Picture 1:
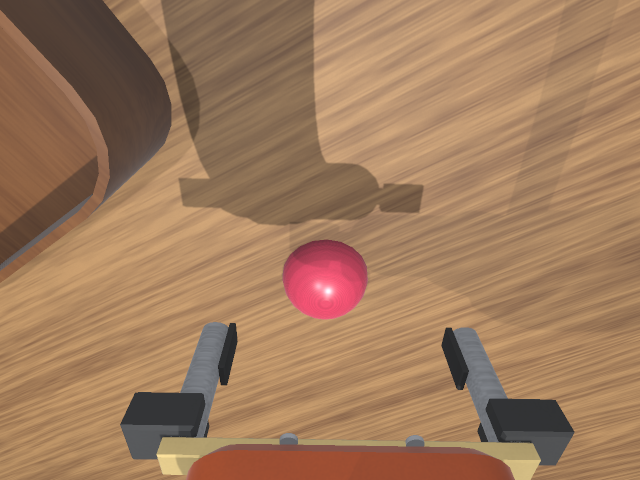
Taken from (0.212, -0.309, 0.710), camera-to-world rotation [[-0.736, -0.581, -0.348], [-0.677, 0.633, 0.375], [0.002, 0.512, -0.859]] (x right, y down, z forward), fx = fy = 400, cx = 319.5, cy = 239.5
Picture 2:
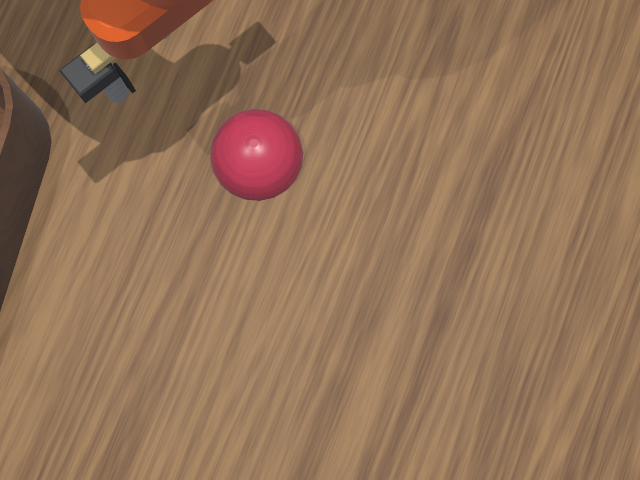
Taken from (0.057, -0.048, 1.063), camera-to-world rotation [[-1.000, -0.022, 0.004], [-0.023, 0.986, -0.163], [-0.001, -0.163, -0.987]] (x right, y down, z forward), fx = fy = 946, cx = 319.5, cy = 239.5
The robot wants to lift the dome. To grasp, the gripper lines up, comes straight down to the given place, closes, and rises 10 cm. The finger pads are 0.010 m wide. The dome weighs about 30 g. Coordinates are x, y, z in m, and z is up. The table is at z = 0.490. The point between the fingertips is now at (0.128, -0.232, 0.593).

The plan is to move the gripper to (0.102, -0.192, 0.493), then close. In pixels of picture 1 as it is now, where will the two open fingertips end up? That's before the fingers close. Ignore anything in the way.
(260, 279) and (382, 281)

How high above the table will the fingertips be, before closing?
0.003 m

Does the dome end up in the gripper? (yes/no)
yes

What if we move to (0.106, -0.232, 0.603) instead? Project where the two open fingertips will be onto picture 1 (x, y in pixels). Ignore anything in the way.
(278, 379) and (485, 383)

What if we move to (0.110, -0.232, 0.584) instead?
(274, 337) and (463, 341)

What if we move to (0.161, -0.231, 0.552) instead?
(194, 232) and (374, 237)

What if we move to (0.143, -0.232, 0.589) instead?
(210, 306) and (419, 310)

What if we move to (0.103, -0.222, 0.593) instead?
(271, 374) and (462, 377)

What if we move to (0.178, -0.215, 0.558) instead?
(137, 240) and (322, 245)

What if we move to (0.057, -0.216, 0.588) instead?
(338, 416) and (507, 419)

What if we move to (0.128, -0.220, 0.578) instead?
(227, 322) and (412, 326)
